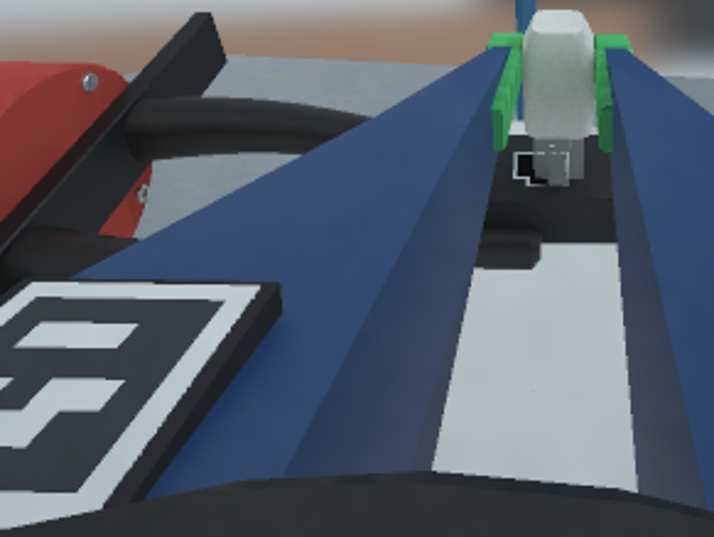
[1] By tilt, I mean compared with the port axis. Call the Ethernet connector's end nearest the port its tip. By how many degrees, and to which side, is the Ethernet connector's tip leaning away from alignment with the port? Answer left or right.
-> 2 degrees, right

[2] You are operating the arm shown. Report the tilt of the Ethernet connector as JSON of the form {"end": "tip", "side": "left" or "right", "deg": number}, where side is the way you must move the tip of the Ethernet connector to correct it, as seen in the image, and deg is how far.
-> {"end": "tip", "side": "left", "deg": 2}

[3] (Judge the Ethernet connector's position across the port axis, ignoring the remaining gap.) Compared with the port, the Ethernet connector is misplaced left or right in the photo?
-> Right

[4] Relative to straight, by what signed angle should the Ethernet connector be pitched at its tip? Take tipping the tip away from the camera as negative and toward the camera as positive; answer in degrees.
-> -2°

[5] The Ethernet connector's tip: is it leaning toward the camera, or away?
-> toward

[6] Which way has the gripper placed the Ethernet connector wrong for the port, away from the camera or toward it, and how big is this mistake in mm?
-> Toward the camera, 3 mm.

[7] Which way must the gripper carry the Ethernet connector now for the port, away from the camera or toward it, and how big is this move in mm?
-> Away from the camera, 3 mm.

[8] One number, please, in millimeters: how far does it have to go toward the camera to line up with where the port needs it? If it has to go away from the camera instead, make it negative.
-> -3 mm
